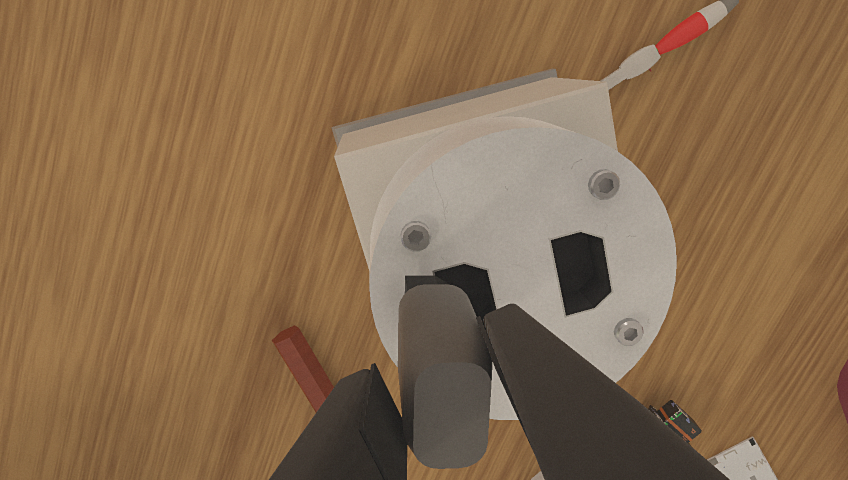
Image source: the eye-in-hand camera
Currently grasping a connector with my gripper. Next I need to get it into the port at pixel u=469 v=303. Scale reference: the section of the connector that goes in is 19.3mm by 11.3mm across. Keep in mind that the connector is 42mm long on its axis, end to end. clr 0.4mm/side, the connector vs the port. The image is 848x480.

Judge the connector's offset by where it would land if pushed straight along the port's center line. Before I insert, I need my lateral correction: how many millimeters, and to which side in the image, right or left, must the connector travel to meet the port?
9.9 mm, right
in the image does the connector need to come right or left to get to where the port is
right
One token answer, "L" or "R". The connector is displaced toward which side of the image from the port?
L
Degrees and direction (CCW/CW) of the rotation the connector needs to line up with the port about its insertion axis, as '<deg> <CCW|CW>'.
16 CCW
